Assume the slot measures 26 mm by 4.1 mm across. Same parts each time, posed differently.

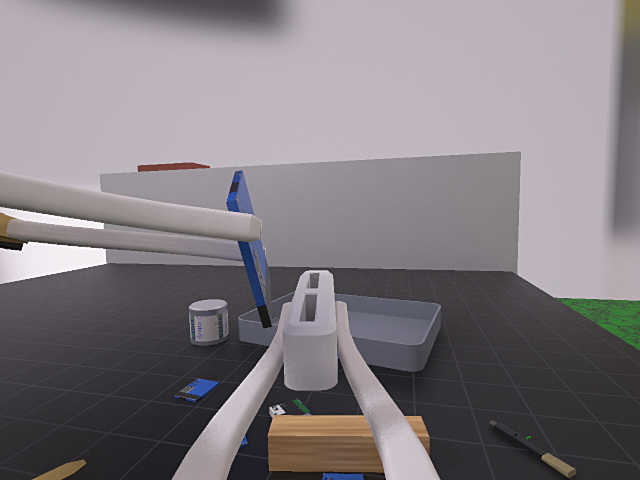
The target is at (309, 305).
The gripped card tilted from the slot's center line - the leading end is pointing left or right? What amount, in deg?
10 deg right
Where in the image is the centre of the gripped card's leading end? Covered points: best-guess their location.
(267, 299)
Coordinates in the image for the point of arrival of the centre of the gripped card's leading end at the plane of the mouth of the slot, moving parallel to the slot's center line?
(268, 318)

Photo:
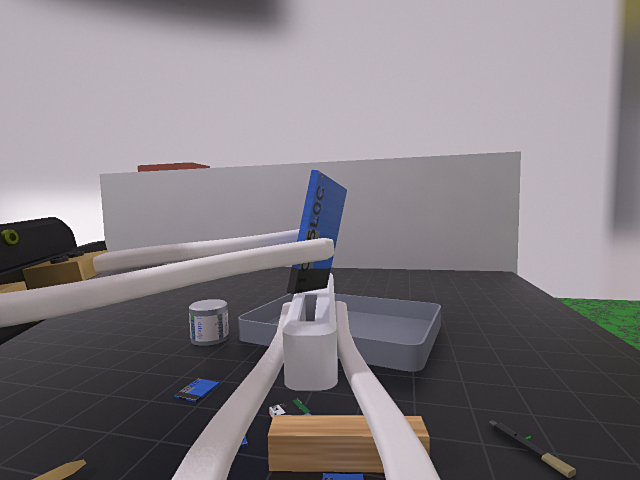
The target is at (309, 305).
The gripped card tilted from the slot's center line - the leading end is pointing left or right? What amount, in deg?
13 deg left
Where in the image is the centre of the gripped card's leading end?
(308, 290)
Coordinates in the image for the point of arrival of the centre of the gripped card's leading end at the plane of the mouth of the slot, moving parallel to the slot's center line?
(309, 308)
